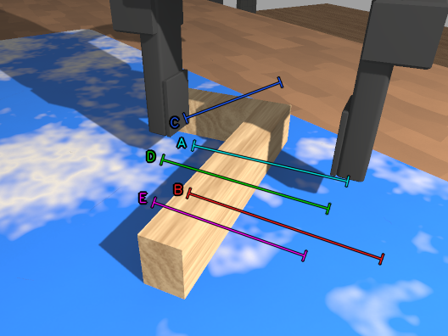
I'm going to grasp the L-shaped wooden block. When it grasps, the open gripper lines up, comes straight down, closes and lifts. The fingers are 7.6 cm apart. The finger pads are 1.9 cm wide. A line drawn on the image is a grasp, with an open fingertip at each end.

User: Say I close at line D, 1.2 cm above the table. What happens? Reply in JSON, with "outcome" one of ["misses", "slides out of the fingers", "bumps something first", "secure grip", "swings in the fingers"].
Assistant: {"outcome": "secure grip"}
